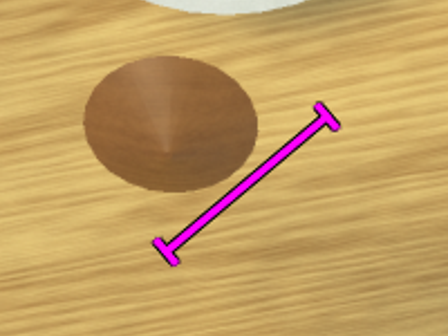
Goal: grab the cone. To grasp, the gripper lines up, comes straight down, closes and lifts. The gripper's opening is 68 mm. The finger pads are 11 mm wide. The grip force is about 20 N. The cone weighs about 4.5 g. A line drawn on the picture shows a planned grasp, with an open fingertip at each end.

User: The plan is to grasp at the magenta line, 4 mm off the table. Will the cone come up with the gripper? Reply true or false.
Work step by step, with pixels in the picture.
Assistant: Open fingertips: (166, 251) and (326, 116)
Way in: clear.
Between the pads: nothing. They close 3 mm short of it.
Answer: false
